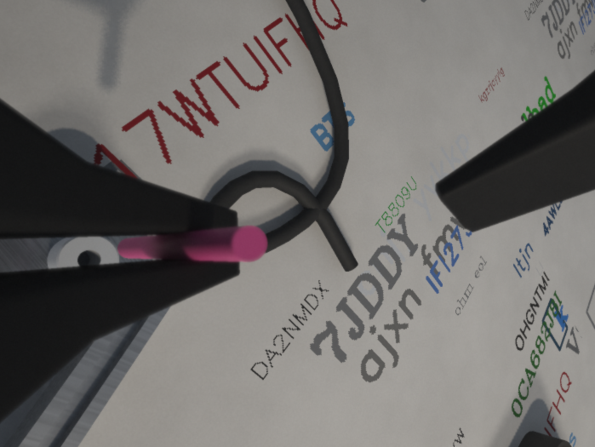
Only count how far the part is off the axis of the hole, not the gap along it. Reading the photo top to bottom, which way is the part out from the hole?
Toward the top
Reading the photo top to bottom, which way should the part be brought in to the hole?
Toward the bottom
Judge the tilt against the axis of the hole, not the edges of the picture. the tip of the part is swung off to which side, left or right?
right
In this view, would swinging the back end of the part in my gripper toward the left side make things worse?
Yes
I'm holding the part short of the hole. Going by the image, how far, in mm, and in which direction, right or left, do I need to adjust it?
2 mm, left
